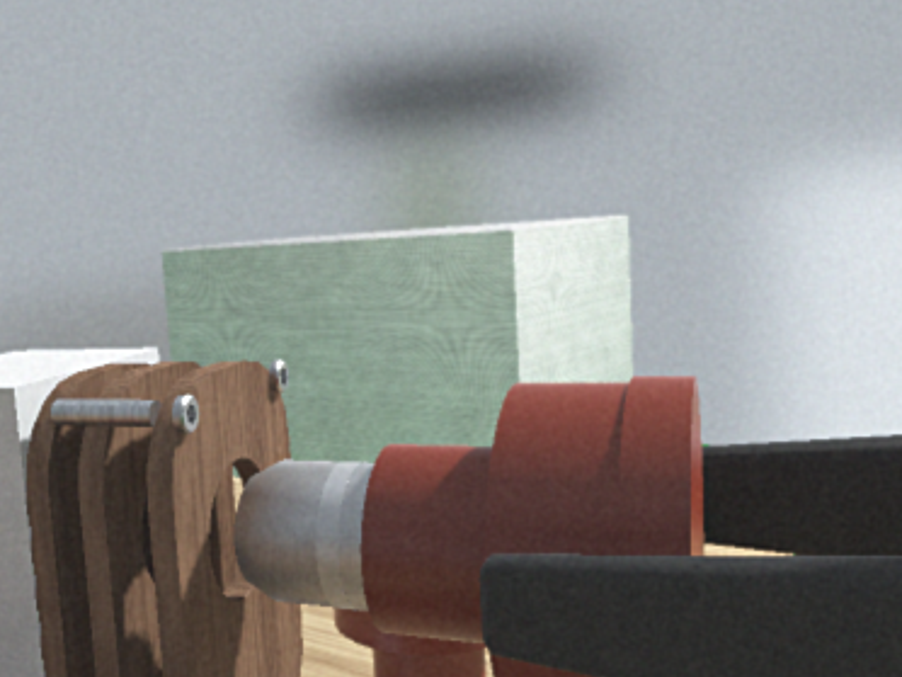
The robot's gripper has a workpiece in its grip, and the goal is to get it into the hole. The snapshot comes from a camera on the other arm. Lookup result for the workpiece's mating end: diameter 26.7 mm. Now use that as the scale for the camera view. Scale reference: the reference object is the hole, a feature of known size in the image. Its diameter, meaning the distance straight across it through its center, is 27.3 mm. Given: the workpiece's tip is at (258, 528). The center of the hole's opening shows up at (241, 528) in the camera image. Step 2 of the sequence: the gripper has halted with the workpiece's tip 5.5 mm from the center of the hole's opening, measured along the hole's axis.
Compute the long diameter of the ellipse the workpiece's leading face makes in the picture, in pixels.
110 px
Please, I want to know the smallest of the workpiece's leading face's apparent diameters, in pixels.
45 px
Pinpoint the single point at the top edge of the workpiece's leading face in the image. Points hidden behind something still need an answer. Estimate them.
(261, 473)
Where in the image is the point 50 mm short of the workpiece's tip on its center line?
(523, 545)
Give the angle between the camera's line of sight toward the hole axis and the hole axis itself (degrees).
65°
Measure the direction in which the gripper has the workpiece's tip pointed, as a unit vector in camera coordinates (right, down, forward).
[-0.90, 0.01, 0.44]
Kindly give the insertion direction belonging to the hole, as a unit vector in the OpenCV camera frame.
[-0.90, 0.01, 0.44]
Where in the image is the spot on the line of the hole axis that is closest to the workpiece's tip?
(266, 530)
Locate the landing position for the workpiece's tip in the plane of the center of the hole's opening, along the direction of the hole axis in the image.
(232, 526)
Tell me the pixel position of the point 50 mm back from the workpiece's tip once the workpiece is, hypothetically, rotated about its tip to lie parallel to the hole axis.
(523, 545)
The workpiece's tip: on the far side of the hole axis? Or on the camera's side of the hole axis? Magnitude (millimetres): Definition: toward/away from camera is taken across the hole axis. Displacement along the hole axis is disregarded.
Camera's side, 4.3 mm
